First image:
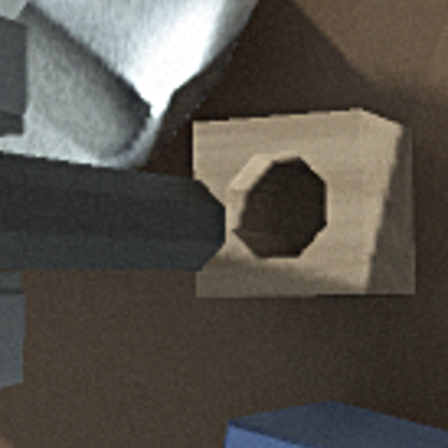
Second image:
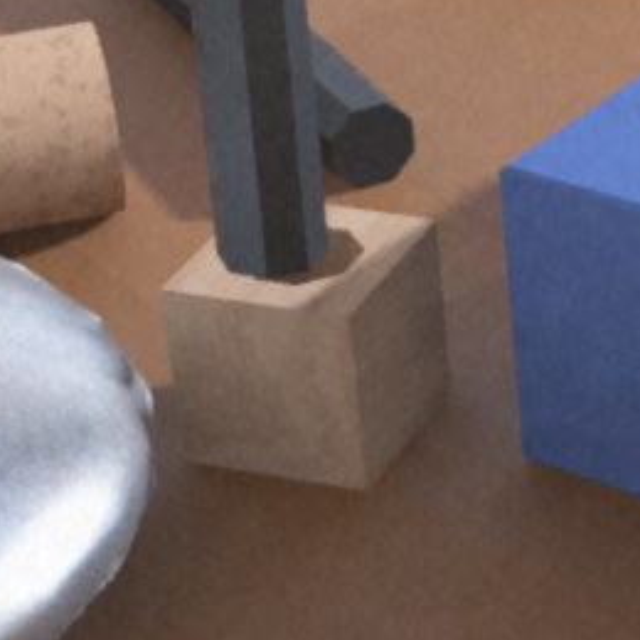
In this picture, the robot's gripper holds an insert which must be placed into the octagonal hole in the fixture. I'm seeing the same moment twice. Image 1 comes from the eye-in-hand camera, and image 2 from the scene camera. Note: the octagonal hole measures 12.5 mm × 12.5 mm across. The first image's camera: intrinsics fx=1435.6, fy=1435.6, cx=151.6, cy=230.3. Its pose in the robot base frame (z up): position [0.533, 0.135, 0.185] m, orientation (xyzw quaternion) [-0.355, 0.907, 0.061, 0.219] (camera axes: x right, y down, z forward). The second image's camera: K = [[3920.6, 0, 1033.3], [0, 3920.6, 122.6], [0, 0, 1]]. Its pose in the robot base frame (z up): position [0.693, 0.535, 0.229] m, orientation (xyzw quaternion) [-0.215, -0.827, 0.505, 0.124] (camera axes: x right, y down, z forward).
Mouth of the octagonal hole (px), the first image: [276, 205]
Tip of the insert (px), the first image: [183, 225]
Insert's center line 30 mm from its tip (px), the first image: [60, 216]
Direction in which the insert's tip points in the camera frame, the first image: [0.44, 0.03, 0.90]
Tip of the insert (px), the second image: [273, 252]
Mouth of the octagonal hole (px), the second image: [300, 254]
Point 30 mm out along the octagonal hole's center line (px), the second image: [272, 4]
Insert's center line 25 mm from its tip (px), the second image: [251, 39]
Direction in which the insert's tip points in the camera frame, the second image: [0.00, 0.89, 0.46]
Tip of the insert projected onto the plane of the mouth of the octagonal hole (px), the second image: [278, 300]
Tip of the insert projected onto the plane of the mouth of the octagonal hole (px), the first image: [203, 227]
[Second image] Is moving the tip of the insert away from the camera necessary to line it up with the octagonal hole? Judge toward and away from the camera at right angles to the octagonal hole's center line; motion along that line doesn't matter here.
Yes
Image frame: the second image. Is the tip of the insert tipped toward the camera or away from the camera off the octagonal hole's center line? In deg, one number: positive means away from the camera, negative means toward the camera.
+0.4
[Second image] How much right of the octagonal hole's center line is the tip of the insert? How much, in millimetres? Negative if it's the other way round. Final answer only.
-2.8
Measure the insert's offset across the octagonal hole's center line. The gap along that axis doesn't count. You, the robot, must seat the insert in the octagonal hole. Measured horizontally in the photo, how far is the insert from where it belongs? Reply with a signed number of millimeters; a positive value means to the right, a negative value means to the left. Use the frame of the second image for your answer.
-2.8 mm
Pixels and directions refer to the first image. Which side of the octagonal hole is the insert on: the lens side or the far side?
the far side
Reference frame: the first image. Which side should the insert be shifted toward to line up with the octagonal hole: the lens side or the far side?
the lens side
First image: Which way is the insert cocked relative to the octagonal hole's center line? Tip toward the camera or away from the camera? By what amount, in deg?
Away, 0.2°
